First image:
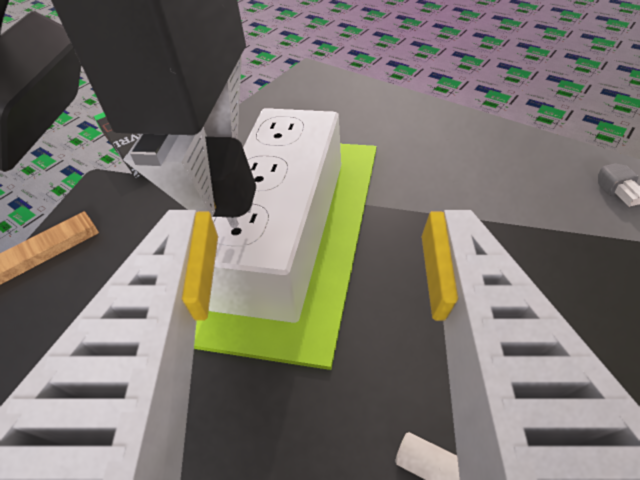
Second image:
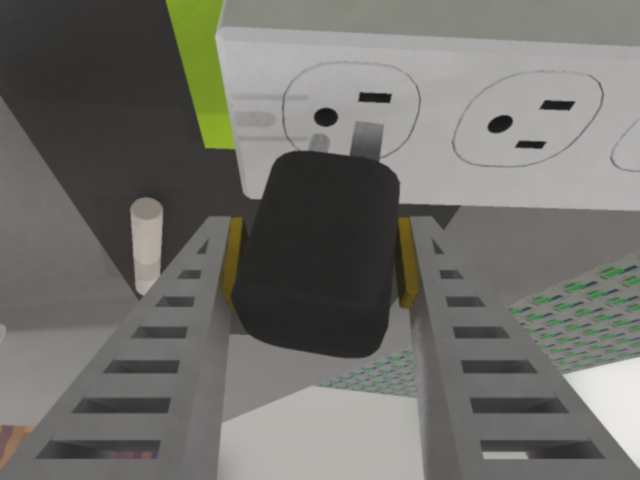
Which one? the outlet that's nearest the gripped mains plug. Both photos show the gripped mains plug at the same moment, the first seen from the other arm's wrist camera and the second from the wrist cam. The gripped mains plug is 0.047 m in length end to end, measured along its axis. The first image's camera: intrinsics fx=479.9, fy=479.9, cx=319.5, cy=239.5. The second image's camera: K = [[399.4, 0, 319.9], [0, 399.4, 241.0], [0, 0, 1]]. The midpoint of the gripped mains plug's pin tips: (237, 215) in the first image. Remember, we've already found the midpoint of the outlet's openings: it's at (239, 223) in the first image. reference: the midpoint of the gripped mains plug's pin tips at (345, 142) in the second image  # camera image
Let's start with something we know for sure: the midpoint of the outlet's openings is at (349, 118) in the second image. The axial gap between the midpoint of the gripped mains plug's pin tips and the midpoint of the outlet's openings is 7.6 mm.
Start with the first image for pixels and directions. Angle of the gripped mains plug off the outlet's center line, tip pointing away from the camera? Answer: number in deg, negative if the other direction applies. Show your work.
Tip at (237, 215)
30 mm back along its center line: (221, 180)
If it were straight, that would be at (224, 172)
The difference has a component of 5.8 px closer to the camera
At about 1.29 px/mm, that's 5.8 / 1.29 = 4.5 mm
Its rear end leans asin(4.5 / 30) = 9° that way, so its tip points farther from the camera
Answer: 9

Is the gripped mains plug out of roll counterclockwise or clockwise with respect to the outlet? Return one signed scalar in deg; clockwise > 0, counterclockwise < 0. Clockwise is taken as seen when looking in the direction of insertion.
-3

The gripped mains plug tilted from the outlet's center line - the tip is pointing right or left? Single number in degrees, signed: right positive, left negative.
5

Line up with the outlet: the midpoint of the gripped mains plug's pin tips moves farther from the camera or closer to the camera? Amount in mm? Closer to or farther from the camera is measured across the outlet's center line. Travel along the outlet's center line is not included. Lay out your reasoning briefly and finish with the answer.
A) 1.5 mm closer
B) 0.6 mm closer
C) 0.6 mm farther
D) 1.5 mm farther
The first image: tip at (237, 215), outlet at (239, 223)
The second image: tip at (345, 142), outlet at (349, 118)
Let g be the gap along the axis, d the offset away from the first image's camera, and s the offset to the right in the first image
s ≈ -0.1 mm
In the first image it looks 4.5 mm out along the axis: 0.72 g + 0.69 d = 4.5
In the second image it looks -1.4 mm across the axis (right is positive): 0.94 d + 0.35 s = -1.4
Solving: g = 7.6 mm, d = -1.5 mm
Answer: D

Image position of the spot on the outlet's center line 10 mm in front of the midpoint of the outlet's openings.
(235, 210)

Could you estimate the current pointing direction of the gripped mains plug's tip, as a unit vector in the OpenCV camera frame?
[0.11, 0.53, 0.84]

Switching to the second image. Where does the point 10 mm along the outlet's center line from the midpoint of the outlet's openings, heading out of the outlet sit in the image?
(351, 148)

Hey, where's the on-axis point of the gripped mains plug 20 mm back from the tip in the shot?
(332, 209)

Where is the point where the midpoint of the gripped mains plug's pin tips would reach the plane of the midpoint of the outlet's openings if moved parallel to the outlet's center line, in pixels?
(344, 120)

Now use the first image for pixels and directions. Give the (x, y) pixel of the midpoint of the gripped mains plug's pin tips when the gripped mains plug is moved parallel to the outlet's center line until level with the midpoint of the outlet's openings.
(239, 225)
